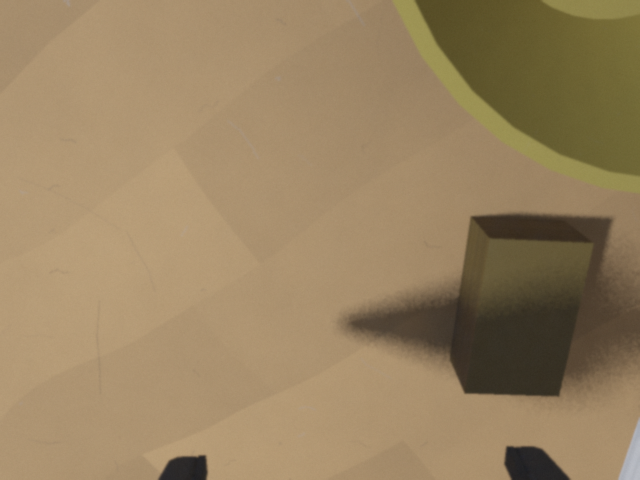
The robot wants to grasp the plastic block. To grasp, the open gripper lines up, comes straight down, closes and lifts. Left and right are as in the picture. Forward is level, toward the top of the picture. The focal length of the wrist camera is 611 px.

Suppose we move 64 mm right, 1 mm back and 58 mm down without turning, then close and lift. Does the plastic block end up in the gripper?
Yes.

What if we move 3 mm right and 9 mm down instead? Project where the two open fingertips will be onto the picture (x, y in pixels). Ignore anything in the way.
[228, 435] and [507, 427]

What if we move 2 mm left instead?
[197, 463] and [494, 454]
